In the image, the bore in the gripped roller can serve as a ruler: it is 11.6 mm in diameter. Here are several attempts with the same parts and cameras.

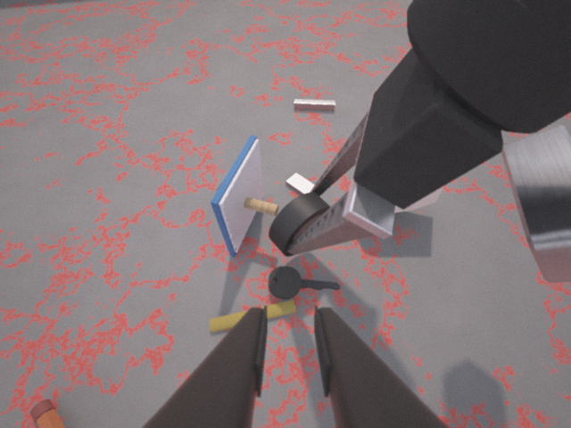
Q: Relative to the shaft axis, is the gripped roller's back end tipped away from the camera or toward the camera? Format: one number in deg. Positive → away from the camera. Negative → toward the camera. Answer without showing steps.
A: -18
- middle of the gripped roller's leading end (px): (293, 217)
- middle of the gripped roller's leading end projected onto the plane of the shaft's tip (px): (274, 211)

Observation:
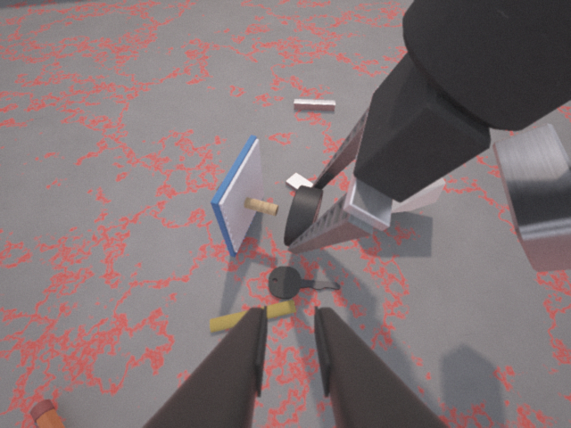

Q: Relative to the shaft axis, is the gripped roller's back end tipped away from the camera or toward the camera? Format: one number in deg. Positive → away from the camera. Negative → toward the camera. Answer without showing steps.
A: 0
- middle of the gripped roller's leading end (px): (293, 215)
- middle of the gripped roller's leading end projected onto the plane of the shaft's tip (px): (276, 210)

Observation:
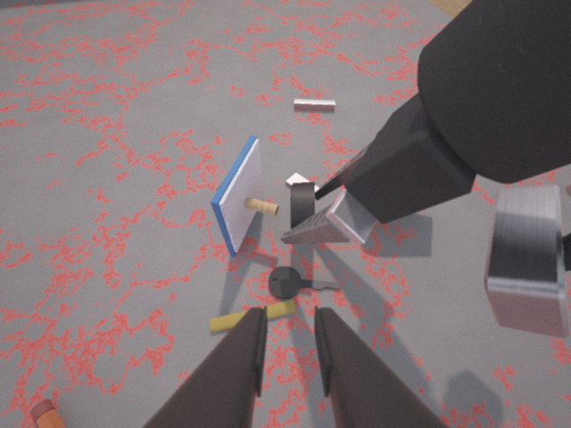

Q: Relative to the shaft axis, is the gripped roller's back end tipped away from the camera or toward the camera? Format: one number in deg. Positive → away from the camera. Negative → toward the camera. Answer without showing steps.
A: 4
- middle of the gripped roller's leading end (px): (292, 212)
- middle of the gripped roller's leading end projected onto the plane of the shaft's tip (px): (278, 209)

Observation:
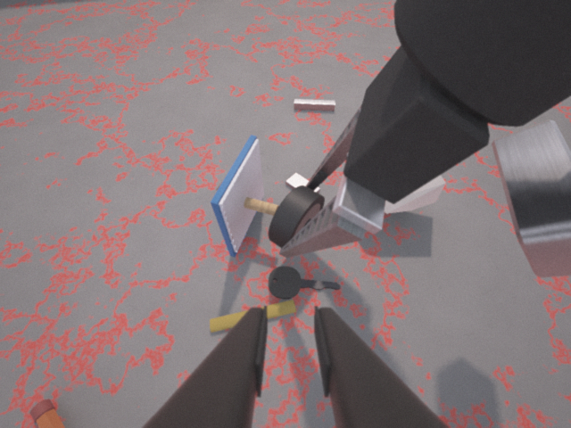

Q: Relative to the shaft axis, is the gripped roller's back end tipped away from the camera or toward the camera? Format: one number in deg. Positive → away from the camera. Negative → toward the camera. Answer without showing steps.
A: -10
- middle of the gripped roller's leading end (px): (287, 213)
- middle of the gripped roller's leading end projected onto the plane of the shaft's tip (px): (275, 210)

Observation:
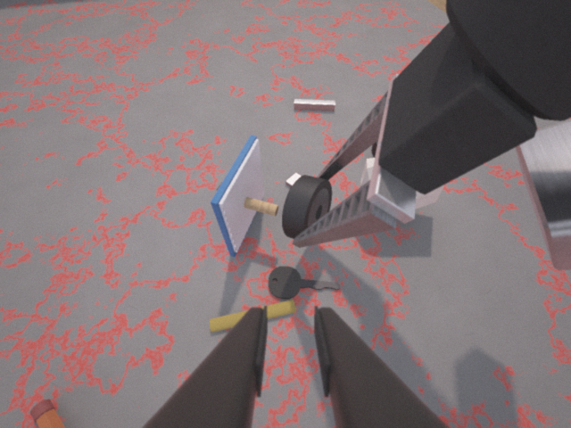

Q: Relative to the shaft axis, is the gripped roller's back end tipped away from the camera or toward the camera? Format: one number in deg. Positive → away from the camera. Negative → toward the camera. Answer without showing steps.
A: -16
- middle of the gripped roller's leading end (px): (297, 206)
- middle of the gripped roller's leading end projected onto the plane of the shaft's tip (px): (278, 201)

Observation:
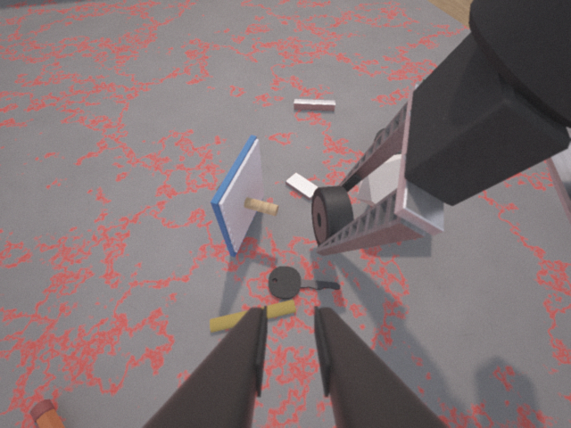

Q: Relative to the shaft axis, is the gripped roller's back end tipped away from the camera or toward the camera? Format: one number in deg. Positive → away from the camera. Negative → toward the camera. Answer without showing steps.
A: 18
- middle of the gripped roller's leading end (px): (319, 220)
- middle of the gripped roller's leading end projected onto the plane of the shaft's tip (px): (276, 208)

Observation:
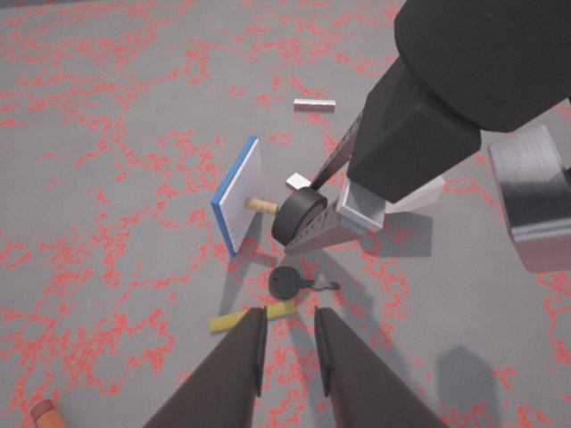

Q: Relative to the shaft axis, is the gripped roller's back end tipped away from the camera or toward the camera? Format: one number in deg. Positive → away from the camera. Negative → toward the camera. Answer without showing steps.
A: -13
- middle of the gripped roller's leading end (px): (291, 212)
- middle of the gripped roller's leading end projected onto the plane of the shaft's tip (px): (277, 209)

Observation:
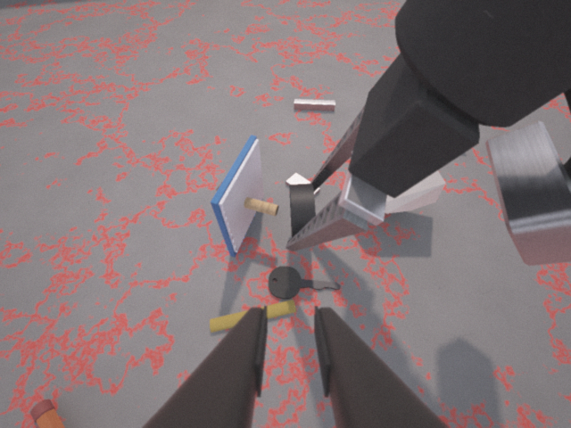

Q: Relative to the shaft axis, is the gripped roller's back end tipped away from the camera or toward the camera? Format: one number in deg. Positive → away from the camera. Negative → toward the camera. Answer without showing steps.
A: 9
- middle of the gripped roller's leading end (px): (290, 215)
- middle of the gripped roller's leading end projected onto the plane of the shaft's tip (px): (276, 211)
